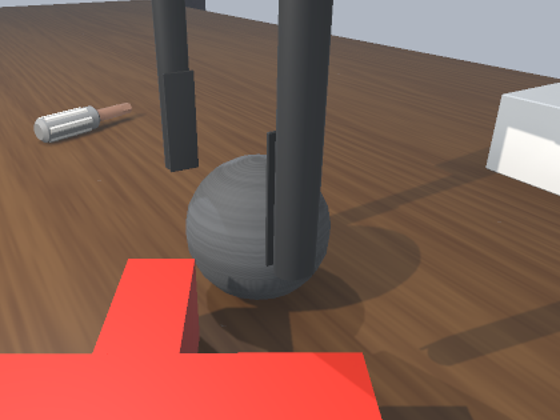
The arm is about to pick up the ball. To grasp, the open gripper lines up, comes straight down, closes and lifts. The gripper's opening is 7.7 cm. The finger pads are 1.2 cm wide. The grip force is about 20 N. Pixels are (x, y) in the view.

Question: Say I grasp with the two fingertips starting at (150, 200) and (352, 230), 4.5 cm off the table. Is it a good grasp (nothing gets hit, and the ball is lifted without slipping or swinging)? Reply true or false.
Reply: false
